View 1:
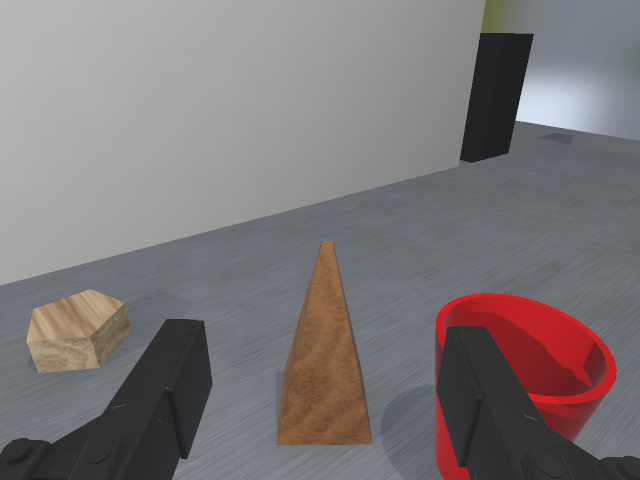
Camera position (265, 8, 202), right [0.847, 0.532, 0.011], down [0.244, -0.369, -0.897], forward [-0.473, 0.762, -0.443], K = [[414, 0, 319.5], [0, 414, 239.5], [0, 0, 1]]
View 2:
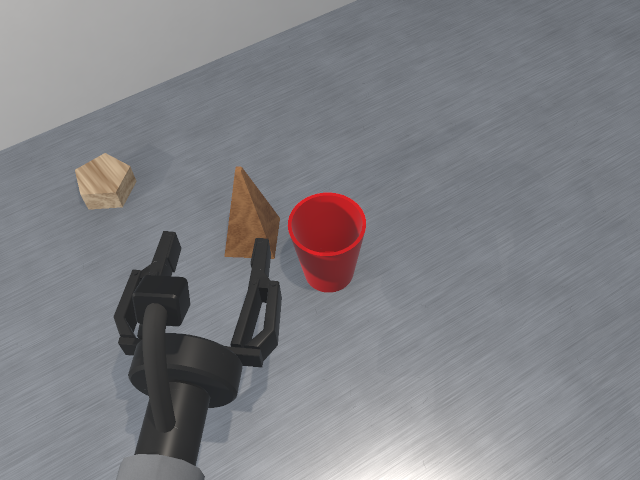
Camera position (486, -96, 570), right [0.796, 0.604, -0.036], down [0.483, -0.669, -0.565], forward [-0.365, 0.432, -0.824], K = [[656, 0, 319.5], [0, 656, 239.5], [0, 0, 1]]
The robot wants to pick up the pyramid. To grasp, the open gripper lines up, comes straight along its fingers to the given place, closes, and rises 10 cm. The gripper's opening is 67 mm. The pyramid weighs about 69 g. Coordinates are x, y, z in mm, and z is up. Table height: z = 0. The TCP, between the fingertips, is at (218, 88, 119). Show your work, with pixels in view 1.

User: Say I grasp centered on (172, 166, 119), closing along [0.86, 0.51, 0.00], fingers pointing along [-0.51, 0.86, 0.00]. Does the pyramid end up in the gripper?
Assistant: Open fingertips: (258, 224) and (396, 227)
Their height above the table: 119 mm
Way in: clear.
The fingers overlap it by 6 mm from their tips.
Width at the pads: 6 mm
Once gripped, the pads press on it about 10° from head-on.
Weight: about 69 g
Center of mass: (324, 367)
The pads can hold that.
Answer: Yes.
